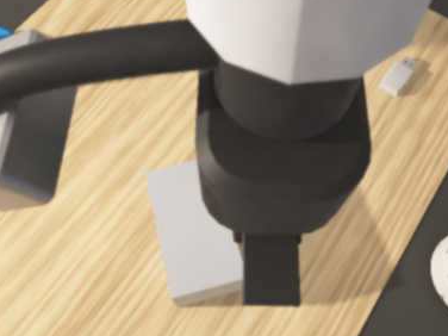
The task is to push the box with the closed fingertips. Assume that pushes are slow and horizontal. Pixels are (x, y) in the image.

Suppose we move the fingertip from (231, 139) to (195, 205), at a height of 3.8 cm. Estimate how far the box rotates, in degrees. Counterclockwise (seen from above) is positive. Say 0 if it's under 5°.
32
